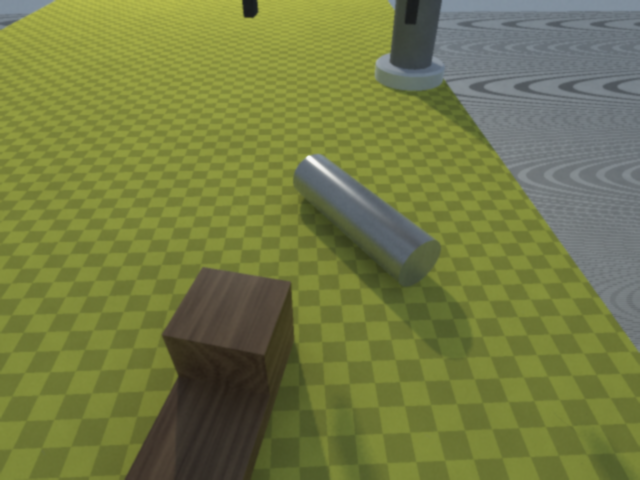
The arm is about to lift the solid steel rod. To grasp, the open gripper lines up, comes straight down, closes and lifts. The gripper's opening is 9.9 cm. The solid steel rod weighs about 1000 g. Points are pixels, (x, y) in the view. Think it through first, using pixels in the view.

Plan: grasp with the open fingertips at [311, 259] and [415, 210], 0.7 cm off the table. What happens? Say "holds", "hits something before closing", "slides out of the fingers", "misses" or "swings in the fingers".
Way in: clear.
The fingers overlap it by 2.9 cm from their tips.
Width at the pads: 3.6 cm
Once gripped, the pads press on it head-on.
Weight: about 1000 g
Center of mass: [359, 213], 1.1 cm horizontally from the middle of where it's gripped
The pads can hold that.
Answer: holds
